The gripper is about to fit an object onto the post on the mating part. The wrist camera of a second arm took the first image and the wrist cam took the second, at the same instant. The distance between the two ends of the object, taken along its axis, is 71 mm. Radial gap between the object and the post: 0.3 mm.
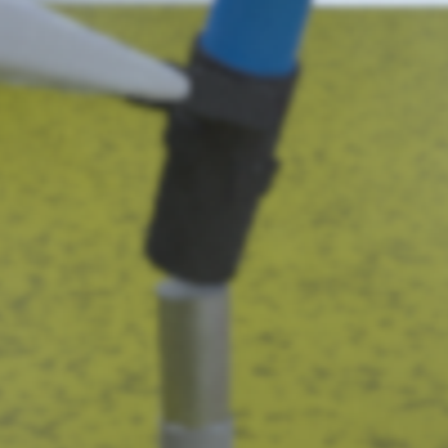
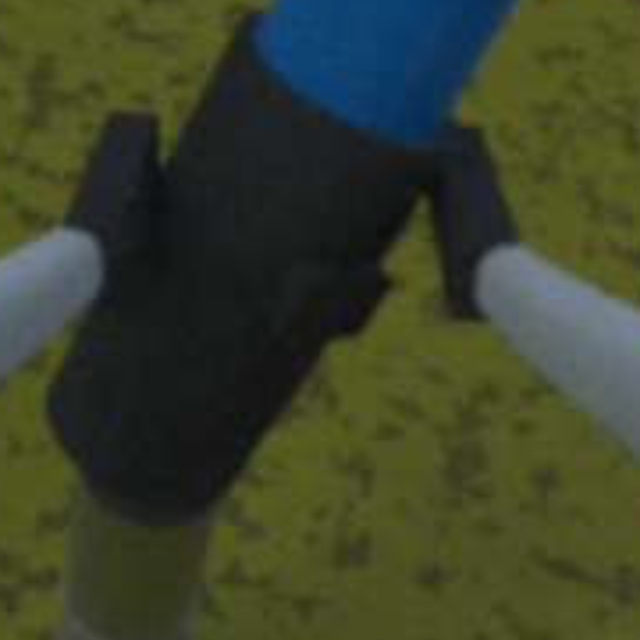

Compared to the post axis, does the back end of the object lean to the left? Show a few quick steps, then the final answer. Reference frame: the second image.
Leading end at [141, 433]
50 mm back along its center line: [366, 48]
If it were straight, that would be at [206, 67]
The difference has a component of 161.5 px to the right
At about 11.97 px/mm, that's 161.5 / 11.97 = 13.5 mm
Its back end leans asin(13.5 / 50) = 16° that way, so its leading end points to the left
Answer: no

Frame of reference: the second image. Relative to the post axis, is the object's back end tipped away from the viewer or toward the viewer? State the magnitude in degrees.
away, 13°
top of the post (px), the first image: [192, 287]
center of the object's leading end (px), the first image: [190, 259]
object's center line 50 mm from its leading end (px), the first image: [252, 36]
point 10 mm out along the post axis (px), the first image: [191, 242]
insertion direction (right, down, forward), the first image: [0.03, 0.88, 0.47]
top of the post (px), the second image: [153, 465]
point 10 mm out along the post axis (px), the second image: [163, 413]
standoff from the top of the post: 5.6 mm
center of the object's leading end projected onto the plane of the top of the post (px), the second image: [136, 462]
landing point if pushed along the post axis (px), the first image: [190, 284]
